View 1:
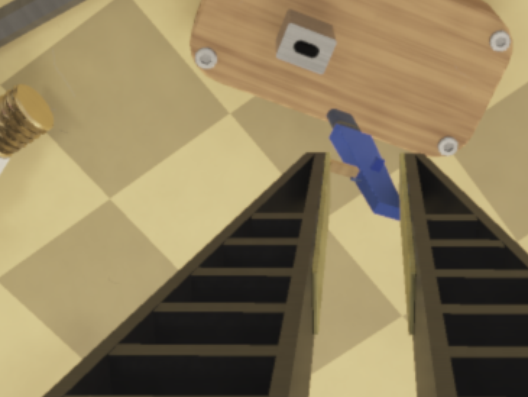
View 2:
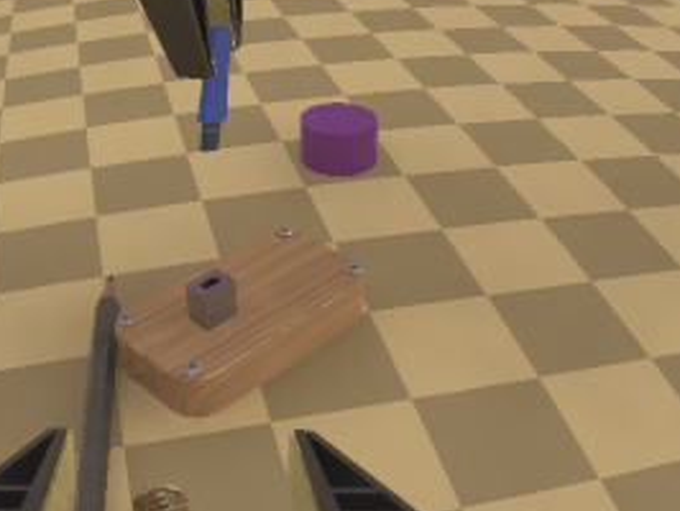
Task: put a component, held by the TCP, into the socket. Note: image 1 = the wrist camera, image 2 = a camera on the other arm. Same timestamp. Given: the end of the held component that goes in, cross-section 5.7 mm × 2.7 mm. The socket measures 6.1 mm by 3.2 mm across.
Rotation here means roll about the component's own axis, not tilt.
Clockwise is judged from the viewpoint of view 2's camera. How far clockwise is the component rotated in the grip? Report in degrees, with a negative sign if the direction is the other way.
27
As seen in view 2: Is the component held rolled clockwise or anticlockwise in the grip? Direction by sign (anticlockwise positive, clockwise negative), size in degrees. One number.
-27
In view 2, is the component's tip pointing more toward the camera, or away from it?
away
